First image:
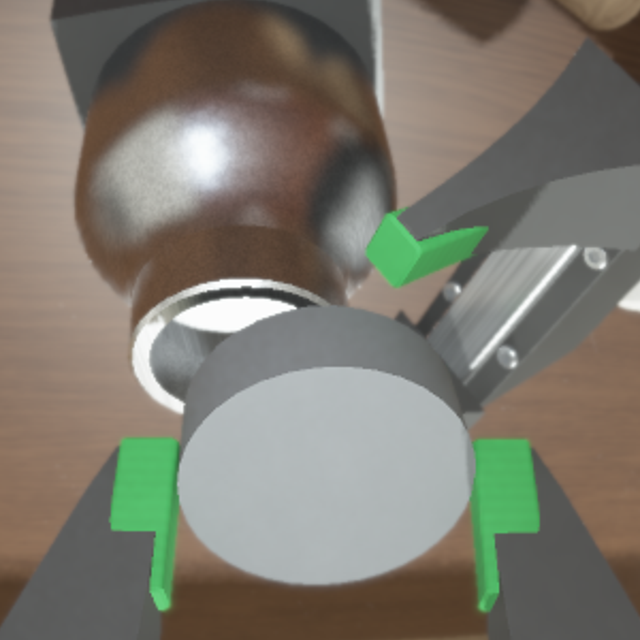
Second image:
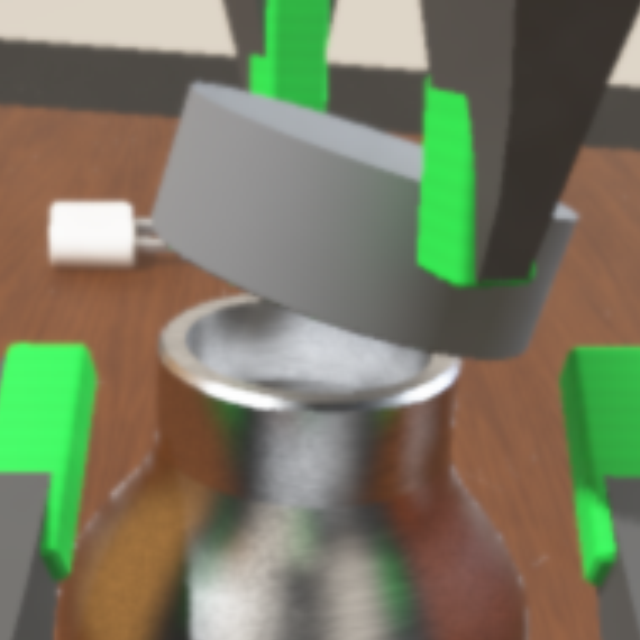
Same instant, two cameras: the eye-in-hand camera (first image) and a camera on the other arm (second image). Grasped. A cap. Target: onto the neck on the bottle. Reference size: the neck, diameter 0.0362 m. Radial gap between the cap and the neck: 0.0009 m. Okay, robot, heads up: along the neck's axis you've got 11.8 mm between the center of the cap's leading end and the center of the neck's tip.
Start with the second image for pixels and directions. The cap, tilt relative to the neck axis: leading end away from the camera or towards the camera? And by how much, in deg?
Towards, 7°

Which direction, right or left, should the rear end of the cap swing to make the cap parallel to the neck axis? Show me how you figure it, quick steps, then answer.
Leading end at [339, 279]
10 mm back along its center line: [370, 191]
If it were straight, that would be at [345, 188]
The difference has a component of 24.8 px right
At about 9.58 px/mm, that's 24.8 / 9.58 = 2.6 mm
Its rear end leans asin(2.6 / 10) = 15° that way, so its leading end points left
So: Left

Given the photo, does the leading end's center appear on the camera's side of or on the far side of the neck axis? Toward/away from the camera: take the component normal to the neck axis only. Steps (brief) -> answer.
The second image: leading end at [339, 279], neck at [309, 340]
The first image: leading end at [320, 421], neck at [241, 361]
Let g be the gap along the axis, d the offset away from the second image's camera, and s the offset to the right in the second image
s ≈ 2.9 mm
In the second image it looks 6.7 mm out along the axis: 0.93 g + 0.37 d = 6.7
In the first image it looks 11.5 mm across the axis (right is positive): -0.95 d + 0.31 s = 11.5
Solving: g = 11.6 mm, d = -11.2 mm
So: Camera's side

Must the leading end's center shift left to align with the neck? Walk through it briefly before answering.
Leading end at [339, 279], neck at [309, 340]
Gap along the axis ≈ 11.8 mm
Pushed straight on, it lands at [332, 380]
Its miss has a component of 25.3 px right
Scale that way ≈ 8.69 px/mm
Offset = 25.3 / 8.69 = 2.9 mm
So: Yes
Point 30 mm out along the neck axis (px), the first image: [249, 529]
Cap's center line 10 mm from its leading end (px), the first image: [325, 465]
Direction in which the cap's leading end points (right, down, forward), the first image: [-0.06, -0.62, 0.78]
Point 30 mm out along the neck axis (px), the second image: [324, 89]
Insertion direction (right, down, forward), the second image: [-0.05, 0.94, 0.34]
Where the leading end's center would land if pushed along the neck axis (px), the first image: [314, 360]

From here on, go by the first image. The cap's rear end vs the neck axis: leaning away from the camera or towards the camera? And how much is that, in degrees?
Towards, 16°

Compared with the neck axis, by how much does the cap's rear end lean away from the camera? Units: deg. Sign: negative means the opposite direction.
-16
